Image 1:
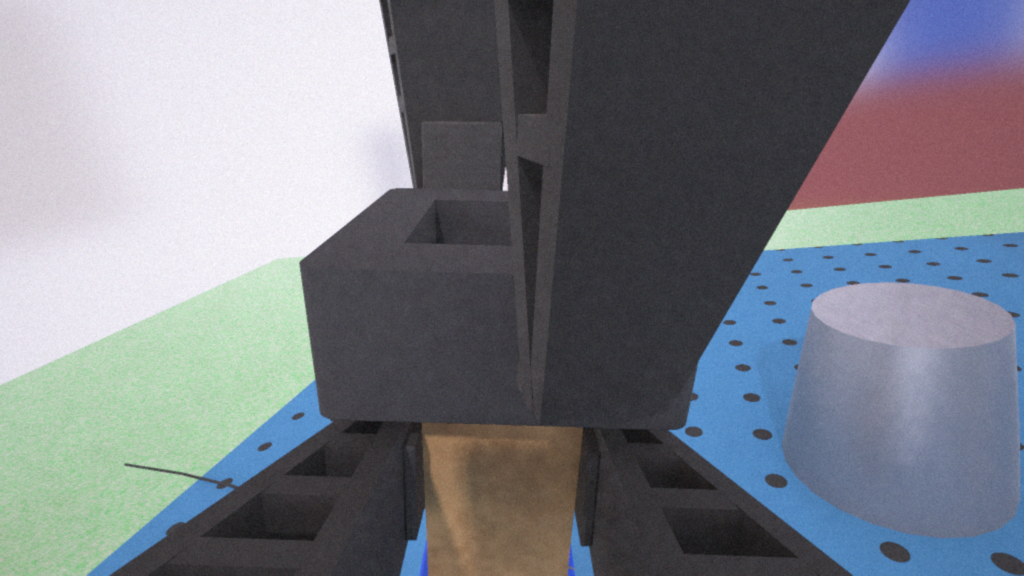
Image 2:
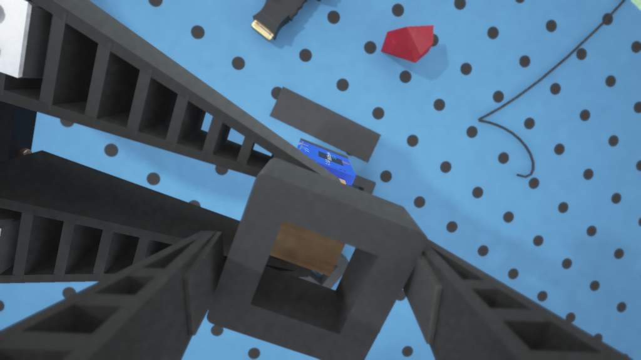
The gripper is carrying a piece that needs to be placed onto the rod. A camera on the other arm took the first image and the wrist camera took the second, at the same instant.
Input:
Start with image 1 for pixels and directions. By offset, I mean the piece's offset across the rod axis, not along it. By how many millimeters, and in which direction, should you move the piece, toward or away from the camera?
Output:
1 mm toward the camera
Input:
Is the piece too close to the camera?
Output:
No.
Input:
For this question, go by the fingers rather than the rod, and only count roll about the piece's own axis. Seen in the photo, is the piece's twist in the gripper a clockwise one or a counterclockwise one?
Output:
It's a clockwise twist.
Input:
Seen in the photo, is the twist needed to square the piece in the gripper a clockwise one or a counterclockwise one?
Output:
It's a counterclockwise twist.
